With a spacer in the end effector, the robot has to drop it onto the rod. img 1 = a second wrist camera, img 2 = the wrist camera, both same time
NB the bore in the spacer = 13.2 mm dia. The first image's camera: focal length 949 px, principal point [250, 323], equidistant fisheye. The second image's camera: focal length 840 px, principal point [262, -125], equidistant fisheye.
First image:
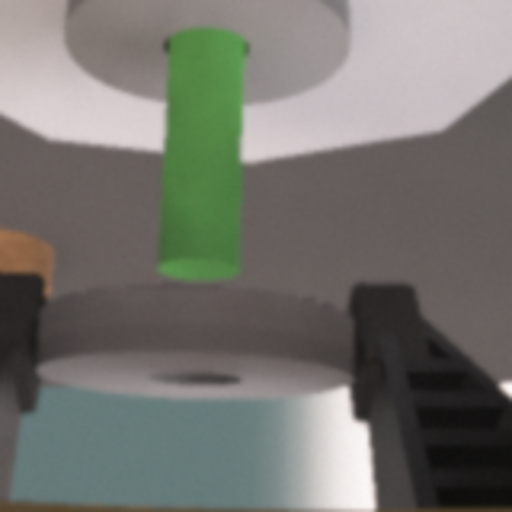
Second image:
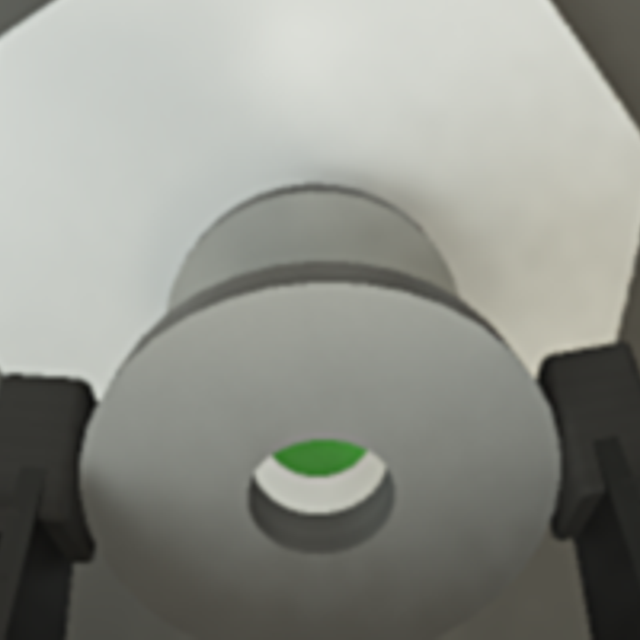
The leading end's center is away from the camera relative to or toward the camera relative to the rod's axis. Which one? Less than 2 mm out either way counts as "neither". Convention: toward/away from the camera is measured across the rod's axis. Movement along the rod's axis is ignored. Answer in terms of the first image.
neither
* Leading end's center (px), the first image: [196, 321]
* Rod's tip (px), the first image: [198, 270]
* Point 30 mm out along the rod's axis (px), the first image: [192, 485]
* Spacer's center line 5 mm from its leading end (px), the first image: [195, 356]
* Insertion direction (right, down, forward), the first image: [0.02, -0.98, 0.20]
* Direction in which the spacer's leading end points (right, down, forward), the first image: [0.02, -0.98, 0.20]
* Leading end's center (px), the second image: [319, 460]
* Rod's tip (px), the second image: [318, 434]
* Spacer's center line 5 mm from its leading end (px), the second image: [320, 483]
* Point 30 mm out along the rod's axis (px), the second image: [325, 594]
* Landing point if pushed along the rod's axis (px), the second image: [318, 430]
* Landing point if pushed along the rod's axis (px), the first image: [198, 271]
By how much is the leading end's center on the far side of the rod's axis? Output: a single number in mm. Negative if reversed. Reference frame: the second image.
-1
